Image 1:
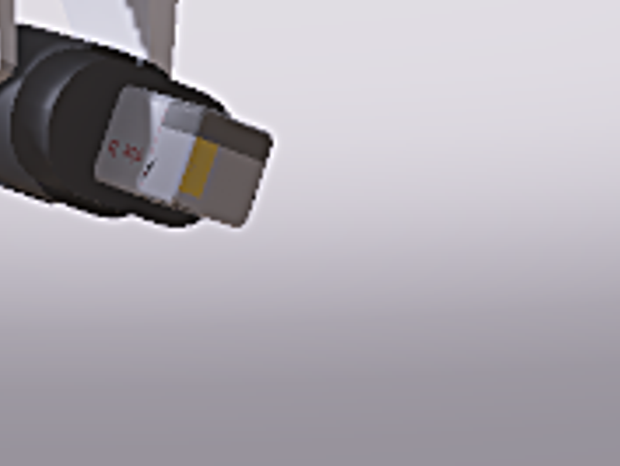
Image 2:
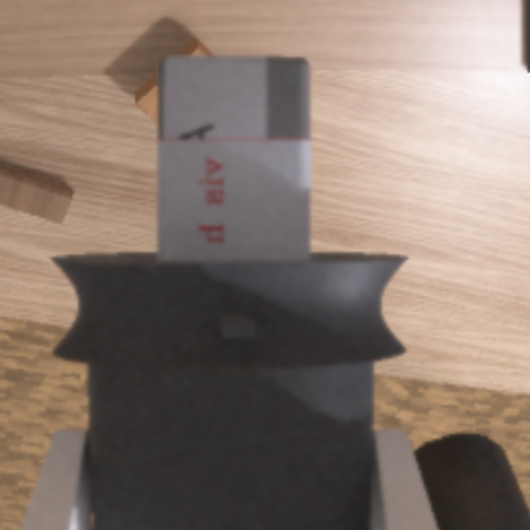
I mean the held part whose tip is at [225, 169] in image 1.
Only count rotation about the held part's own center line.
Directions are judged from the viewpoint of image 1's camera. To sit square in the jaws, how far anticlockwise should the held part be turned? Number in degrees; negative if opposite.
-5
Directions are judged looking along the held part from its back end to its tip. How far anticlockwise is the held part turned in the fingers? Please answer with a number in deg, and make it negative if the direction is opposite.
-5
